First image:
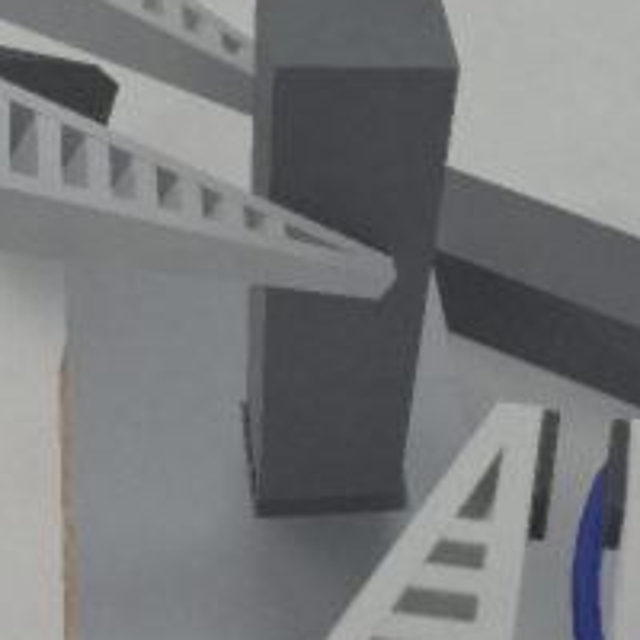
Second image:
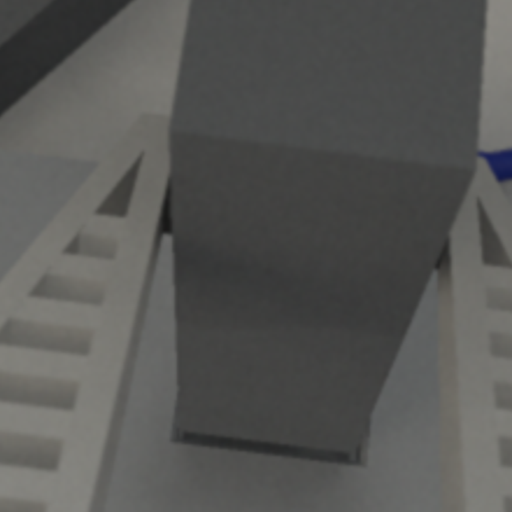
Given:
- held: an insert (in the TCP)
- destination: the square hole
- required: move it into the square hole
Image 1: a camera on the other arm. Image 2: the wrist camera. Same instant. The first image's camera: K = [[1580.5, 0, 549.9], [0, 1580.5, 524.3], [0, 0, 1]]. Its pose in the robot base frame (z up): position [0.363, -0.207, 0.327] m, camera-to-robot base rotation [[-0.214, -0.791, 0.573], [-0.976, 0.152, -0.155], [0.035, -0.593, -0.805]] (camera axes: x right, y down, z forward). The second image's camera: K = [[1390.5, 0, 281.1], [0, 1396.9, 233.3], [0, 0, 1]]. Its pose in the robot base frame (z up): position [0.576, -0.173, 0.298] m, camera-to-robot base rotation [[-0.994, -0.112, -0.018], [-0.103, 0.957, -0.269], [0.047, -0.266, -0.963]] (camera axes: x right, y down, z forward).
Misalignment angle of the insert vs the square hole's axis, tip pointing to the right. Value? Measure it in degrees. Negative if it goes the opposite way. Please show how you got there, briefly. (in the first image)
Tip at (321, 443)
50 mm back along its center line: (336, 261)
If it were straight, that would be at (336, 262)
The difference has a component of 0.1 px to the left
At about 5.65 px/mm, that's 0.1 / 5.65 = 0.0 mm
Its back end leans asin(0.0 / 50) = 0° that way
Answer: 0

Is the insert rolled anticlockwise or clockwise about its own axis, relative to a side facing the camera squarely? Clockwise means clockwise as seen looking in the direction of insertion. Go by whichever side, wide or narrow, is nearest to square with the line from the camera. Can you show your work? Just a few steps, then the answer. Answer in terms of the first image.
Across its tip, its midline runs from (252, 446) to (389, 440)
Square to the camera, that would run from (252, 437) to (390, 449)
So it's rolled about 10° anticlockwise
Answer: Anticlockwise

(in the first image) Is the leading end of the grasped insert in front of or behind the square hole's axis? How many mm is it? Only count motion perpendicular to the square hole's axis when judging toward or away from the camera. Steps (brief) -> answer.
The first image: tip at (321, 443), square hole at (324, 454)
The second image: tip at (277, 357), square hole at (279, 360)
Let g be the gap along the axis, d the offset away from the first image's camera, and s the offset to the right in the first image
s ≈ -0.7 mm
In the first image it looks 2.2 mm out along the axis: 0.64 g + 0.77 d = 2.2
In the second image it looks -0.5 mm across the axis (right is positive): -0.99 d + 0.1 s = -0.5
Solving: g = 2.9 mm, d = 0.4 mm
Answer: Behind, 0.4 mm
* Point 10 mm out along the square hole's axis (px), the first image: (326, 422)
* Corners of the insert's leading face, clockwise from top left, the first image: (246, 394), (380, 390), (399, 492), (258, 500)
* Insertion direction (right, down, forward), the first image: [-0.16, 0.61, 0.78]
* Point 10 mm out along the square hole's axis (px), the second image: (283, 340)
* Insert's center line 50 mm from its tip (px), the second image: (298, 236)
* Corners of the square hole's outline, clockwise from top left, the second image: (202, 265), (377, 287), (360, 460), (177, 436)
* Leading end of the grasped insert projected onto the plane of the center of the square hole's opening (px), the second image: (276, 363)
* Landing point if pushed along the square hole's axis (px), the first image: (320, 452)
